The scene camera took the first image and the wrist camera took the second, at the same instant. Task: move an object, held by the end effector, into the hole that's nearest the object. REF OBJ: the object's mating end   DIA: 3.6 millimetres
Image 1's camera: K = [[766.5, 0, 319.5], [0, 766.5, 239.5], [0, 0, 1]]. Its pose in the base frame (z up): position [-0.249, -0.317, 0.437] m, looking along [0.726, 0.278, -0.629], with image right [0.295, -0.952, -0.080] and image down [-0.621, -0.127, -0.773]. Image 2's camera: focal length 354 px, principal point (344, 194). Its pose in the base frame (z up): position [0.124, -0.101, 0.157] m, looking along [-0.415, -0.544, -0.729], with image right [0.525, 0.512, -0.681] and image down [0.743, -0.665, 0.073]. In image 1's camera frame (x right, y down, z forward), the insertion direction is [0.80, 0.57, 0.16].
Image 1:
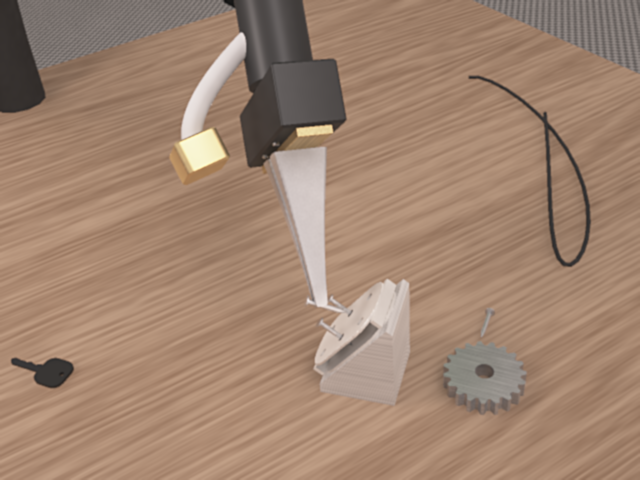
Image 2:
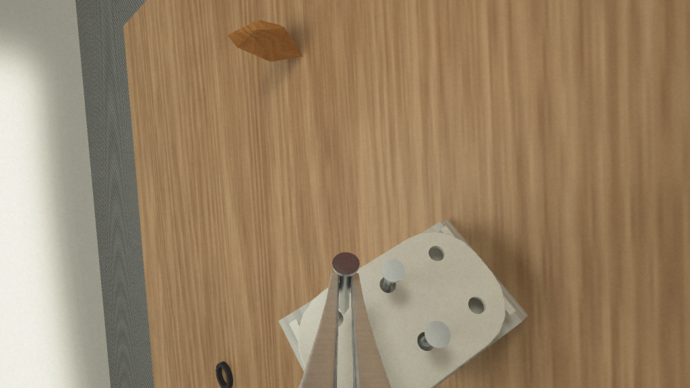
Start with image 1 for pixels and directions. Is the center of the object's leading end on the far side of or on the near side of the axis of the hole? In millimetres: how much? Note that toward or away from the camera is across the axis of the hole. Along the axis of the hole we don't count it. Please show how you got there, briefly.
Tip at (346, 312), hole at (360, 321)
Gap along the axis ≈ 10.7 mm
Pushed straight in, it lands at (358, 321)
Its miss has a component of 1.3 px to the far side
Scale that way ≈ 0.39 px/mm
Offset = 1.3 / 0.39 = 3.3 mm
Answer: 3.3 mm to the far side
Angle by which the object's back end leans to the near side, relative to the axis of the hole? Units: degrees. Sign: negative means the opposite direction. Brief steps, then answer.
If it were straight, the object would be seen about 76° from end-on
It's seen about 75° from end-on
Its back end leans 76 - 75 = 1° to the near side, so its tip points to the far side
Answer: 1
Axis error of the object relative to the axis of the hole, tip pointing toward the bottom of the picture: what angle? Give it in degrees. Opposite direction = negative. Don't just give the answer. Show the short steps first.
Tip at (346, 312)
20 mm back along its center line: (318, 304)
If it were straight, that would be at (322, 295)
The difference has a component of 9.6 px toward the bottom of the picture
At about 1.49 px/mm, that's 9.6 / 1.49 = 6.4 mm
Its back end leans asin(6.4 / 20) = 19° that way, so its tip points toward the top of the picture
Answer: -19
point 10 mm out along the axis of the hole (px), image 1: (348, 313)
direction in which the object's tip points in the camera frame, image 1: [0.94, 0.28, 0.21]
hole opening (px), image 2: (334, 318)
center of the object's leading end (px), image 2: (343, 313)
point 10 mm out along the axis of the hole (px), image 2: (333, 313)
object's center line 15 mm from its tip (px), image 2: (344, 290)
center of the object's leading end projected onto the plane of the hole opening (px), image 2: (343, 319)
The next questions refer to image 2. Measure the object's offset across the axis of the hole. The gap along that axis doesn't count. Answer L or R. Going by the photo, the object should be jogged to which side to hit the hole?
L
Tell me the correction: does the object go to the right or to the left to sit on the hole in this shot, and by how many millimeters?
To the left, 3.4 millimeters
